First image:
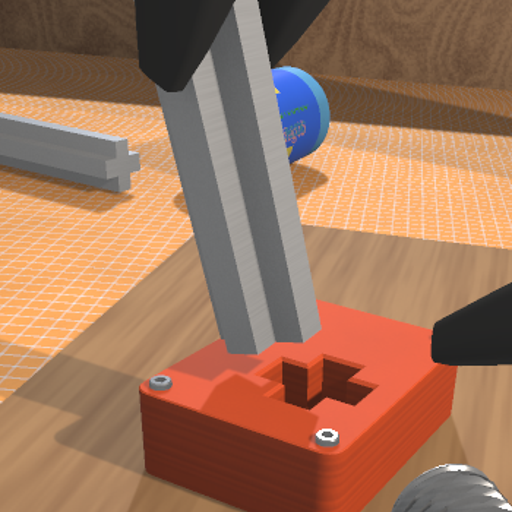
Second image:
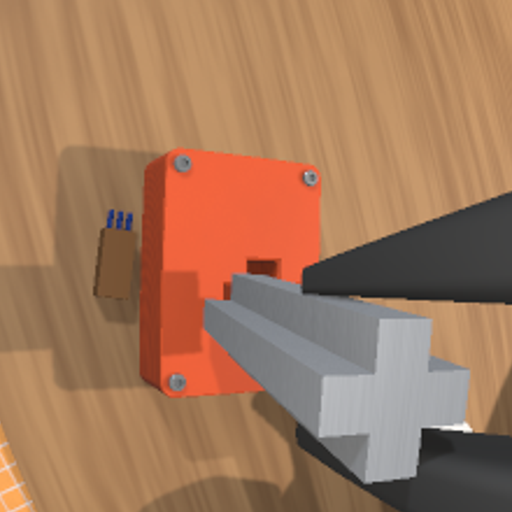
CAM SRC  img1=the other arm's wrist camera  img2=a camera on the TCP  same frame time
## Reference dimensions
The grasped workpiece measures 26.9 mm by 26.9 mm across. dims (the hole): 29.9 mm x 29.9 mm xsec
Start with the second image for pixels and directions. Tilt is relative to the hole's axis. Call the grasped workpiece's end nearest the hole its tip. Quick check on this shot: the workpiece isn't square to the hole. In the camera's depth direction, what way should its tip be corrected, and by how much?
Toward the camera, 12°
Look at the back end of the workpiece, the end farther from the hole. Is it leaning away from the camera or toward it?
Toward it
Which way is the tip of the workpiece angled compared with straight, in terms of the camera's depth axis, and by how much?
Away from the camera, 12°
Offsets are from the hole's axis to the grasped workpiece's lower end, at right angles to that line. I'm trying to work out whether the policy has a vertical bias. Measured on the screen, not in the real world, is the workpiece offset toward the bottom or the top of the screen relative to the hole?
Bottom
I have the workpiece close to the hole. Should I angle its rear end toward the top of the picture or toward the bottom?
Top
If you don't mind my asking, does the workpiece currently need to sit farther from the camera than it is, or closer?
farther
